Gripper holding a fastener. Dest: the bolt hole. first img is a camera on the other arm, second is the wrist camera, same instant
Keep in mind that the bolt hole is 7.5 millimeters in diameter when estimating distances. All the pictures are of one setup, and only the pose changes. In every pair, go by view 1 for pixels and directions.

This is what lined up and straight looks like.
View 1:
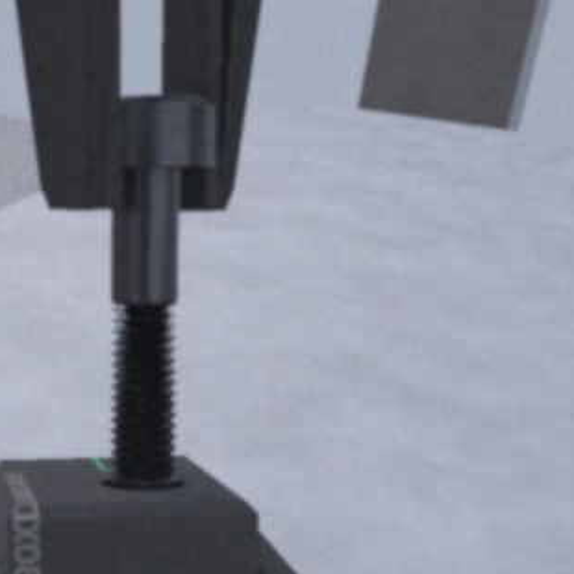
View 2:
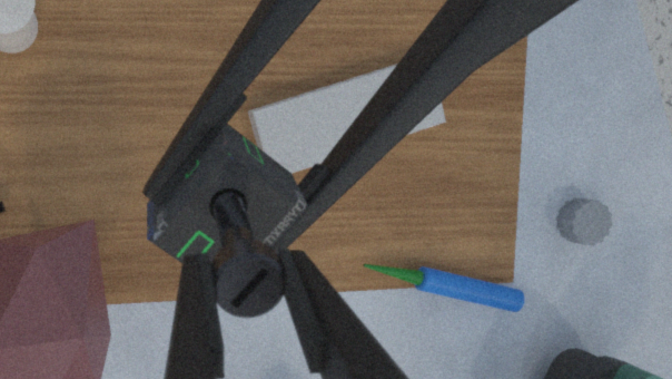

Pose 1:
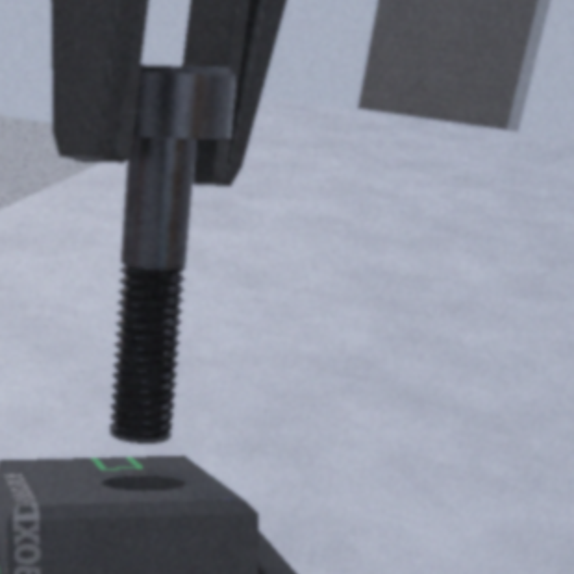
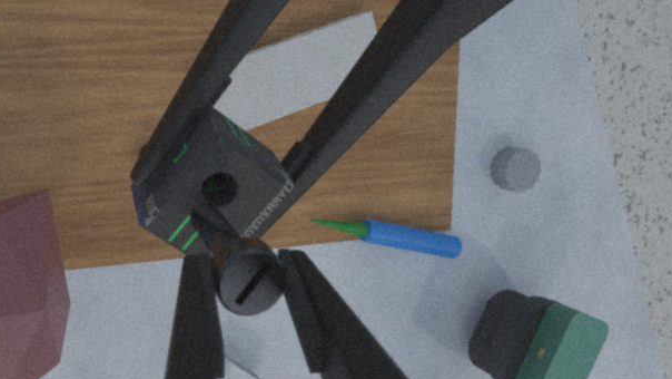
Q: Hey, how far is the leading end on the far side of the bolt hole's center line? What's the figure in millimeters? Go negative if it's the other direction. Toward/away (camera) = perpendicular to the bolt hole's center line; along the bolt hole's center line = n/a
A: 5.0
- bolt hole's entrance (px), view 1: [143, 483]
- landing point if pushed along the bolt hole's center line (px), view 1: [140, 473]

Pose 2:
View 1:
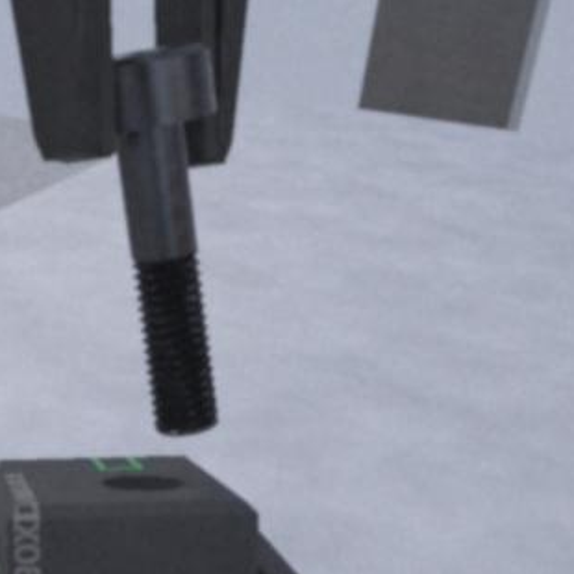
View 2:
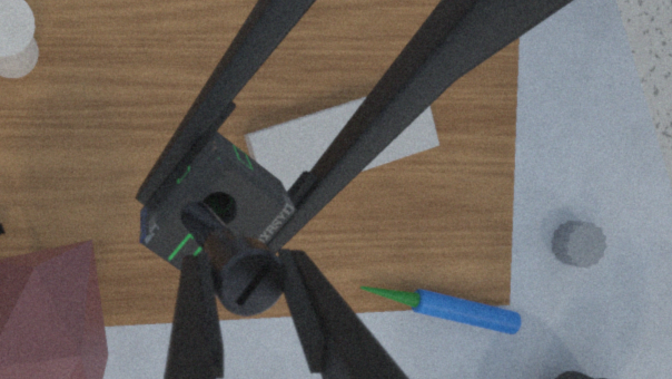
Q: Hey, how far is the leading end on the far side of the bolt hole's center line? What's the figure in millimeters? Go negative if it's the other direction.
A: 3.3
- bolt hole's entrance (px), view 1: [143, 483]
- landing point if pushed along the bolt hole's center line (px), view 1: [186, 476]

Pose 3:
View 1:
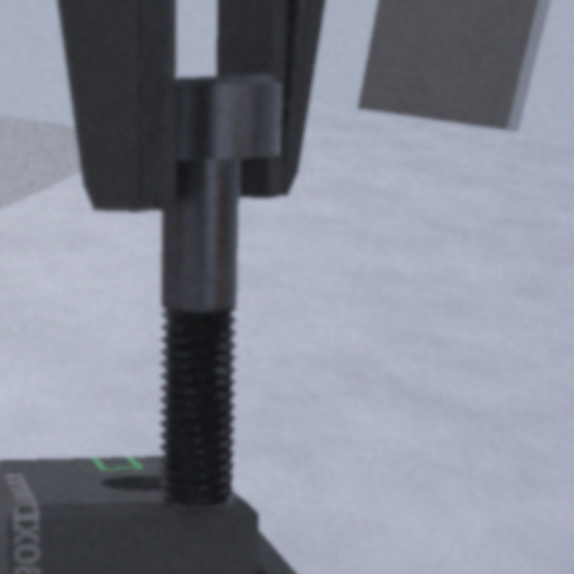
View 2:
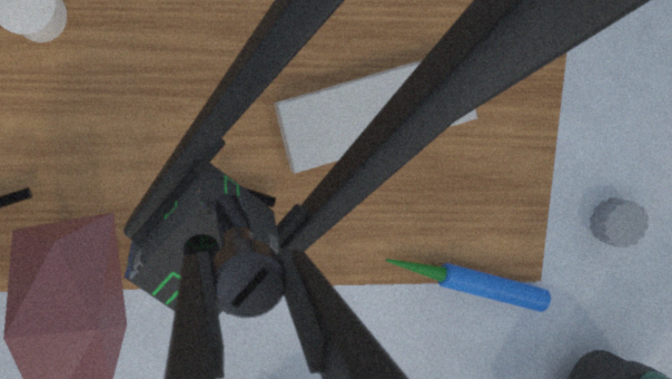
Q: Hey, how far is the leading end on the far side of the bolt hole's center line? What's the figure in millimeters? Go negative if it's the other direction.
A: -10.3
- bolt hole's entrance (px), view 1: [143, 483]
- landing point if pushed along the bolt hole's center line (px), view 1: [196, 507]
